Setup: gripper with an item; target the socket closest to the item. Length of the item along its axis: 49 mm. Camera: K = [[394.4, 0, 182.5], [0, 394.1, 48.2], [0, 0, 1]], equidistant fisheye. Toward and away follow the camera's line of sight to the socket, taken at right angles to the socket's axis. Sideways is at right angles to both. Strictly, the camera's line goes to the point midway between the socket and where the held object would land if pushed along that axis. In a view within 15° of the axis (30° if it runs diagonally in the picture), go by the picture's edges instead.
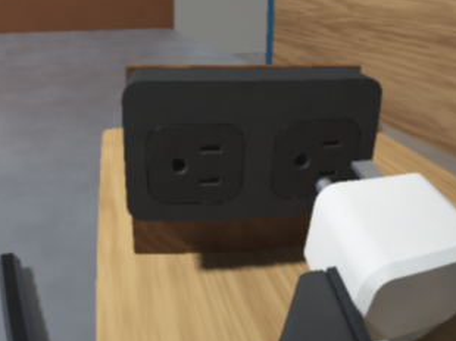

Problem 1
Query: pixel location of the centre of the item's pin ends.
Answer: (341, 182)
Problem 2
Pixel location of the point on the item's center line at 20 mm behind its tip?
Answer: (368, 223)
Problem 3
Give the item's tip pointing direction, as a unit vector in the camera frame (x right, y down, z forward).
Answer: [-0.03, -0.23, 0.97]
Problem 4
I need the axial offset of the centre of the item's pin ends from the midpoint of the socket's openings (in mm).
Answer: 29.7
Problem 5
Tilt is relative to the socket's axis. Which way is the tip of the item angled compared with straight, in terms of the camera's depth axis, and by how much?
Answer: Toward the camera, 3°
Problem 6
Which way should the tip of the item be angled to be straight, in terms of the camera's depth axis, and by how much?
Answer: Away from the camera, 3°
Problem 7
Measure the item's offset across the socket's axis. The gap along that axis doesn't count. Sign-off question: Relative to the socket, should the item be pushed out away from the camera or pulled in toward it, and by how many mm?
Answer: Out away from the camera, 7.5 mm
